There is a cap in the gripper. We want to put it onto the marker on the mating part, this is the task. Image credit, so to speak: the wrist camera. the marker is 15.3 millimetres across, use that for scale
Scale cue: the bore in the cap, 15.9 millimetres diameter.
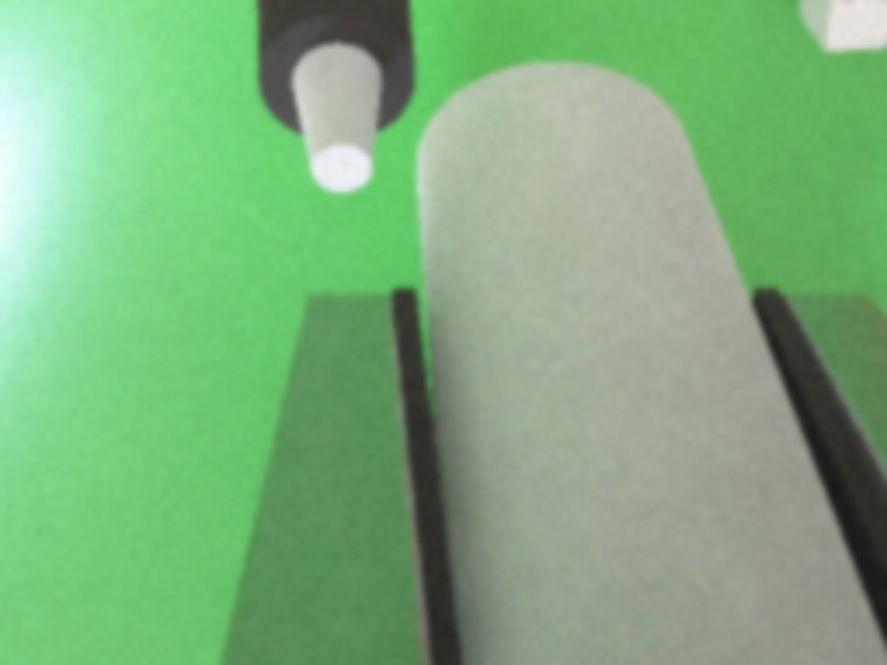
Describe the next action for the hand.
Swing the cap's rear end 4° right, pivoting on its leading end. Shift the cap 15 mm left and 2 mm to the far side. Then push it straight on.
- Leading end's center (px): (550, 164)
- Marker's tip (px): (341, 168)
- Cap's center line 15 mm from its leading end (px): (599, 383)
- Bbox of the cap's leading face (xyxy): [416, 58, 688, 261]
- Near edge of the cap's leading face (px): (537, 59)
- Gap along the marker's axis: 4 mm
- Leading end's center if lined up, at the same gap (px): (343, 213)
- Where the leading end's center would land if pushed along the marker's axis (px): (537, 122)
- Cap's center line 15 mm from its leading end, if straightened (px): (615, 378)
